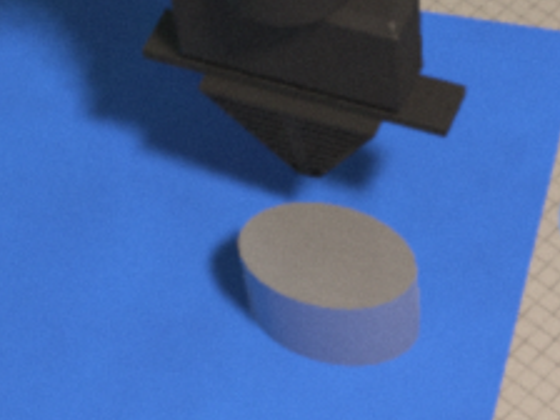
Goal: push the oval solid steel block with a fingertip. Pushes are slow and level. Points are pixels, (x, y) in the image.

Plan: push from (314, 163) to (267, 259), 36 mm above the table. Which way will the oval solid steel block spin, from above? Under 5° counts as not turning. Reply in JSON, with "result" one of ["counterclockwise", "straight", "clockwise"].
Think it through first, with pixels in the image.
In the image, it goes mostly down.
The center of mass is at (330, 284). Projected to the push's height, it's at (327, 261).
The push's line passes left of the center of mass.
Pushing down, left of the center of mass, turns it counterclockwise.
Answer: {"result": "counterclockwise"}
